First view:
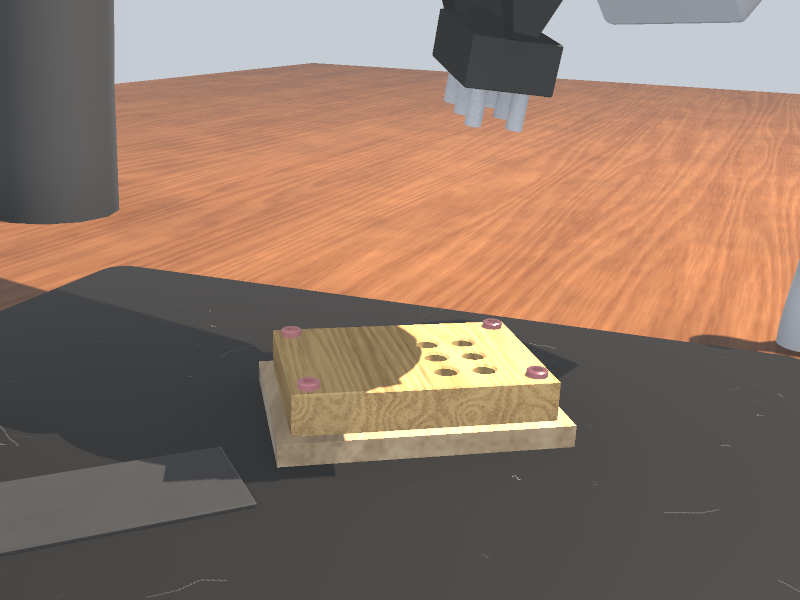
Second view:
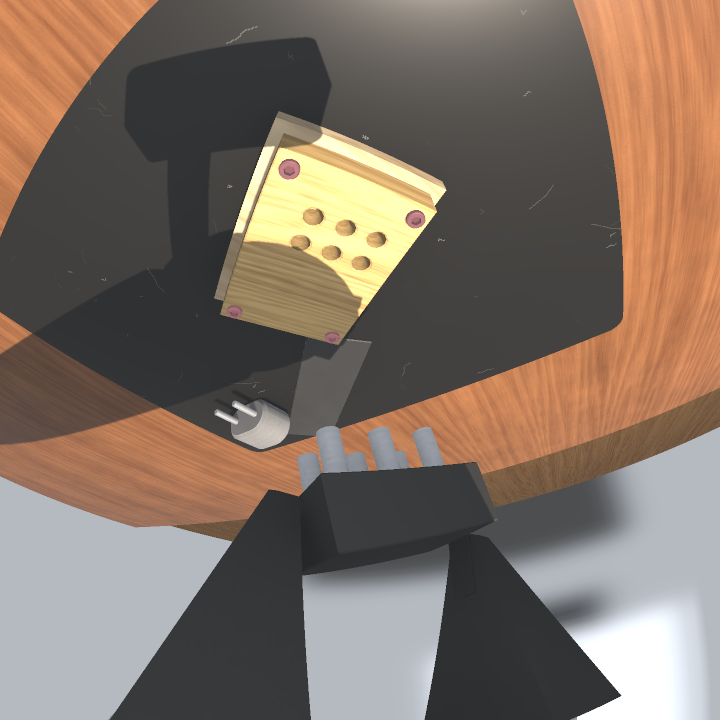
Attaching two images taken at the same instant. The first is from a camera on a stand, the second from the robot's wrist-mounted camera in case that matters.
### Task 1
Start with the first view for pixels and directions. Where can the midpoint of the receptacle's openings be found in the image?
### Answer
(454, 355)

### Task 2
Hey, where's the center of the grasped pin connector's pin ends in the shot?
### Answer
(481, 115)

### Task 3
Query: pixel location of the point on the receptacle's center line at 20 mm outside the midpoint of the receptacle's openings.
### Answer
(457, 295)

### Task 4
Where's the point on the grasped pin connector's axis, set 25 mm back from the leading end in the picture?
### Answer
(498, 27)

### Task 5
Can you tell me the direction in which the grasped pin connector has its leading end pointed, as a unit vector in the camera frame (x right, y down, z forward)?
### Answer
[-0.16, 0.89, 0.42]

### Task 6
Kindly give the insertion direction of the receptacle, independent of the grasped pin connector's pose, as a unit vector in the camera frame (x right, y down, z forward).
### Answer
[-0.03, 0.95, 0.30]

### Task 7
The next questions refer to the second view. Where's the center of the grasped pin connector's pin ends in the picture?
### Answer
(365, 444)

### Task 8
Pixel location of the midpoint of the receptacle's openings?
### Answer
(338, 242)

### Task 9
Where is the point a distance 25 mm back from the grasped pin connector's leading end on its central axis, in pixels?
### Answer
(395, 551)

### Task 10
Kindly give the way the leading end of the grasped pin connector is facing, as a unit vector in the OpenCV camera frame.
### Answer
[-0.24, -0.78, 0.58]

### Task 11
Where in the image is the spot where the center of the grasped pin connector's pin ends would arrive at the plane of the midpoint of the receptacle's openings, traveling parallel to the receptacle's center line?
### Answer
(351, 239)

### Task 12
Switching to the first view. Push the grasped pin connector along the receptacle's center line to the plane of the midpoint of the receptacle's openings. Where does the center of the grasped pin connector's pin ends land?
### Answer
(466, 359)

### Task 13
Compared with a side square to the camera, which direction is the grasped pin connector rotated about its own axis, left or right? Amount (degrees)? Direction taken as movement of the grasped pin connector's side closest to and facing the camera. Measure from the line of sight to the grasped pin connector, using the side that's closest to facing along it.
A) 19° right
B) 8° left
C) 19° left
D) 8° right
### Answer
A

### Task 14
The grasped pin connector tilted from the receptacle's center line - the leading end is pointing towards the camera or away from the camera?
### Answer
Away

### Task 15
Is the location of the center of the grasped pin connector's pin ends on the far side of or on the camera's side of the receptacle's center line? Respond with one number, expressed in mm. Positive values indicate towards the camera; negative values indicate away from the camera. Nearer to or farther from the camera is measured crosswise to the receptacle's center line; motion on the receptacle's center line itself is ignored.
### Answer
3

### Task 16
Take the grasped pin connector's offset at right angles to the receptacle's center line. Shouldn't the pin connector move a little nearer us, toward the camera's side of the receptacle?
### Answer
No

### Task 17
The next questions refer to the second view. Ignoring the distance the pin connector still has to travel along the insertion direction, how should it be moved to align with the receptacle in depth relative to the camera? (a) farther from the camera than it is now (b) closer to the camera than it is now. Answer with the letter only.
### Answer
a
